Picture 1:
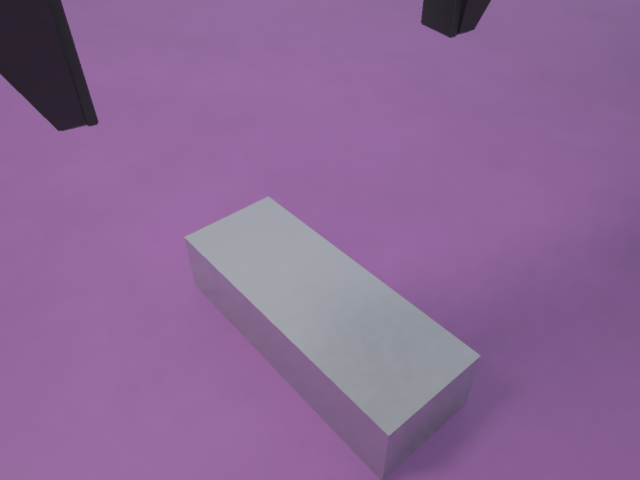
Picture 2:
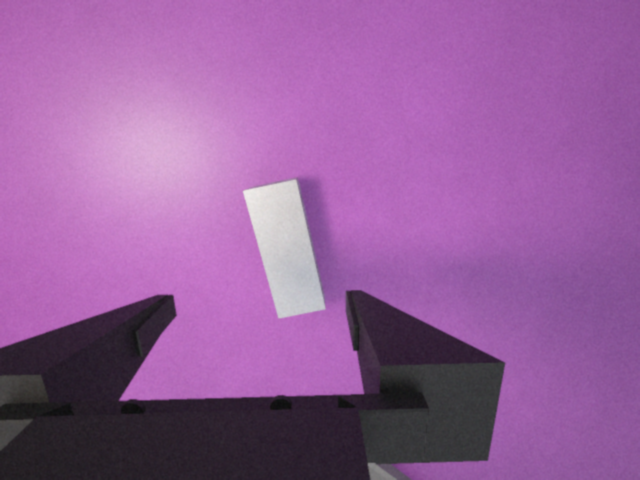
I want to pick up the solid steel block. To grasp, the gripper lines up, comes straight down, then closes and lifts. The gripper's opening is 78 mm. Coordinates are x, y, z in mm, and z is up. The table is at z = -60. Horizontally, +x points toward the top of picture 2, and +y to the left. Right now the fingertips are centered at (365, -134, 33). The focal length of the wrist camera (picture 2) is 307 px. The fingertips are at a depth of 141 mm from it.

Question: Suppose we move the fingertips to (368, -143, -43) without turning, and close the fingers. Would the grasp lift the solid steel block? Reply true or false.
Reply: true

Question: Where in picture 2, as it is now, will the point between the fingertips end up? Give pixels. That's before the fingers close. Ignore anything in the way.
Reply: (291, 246)
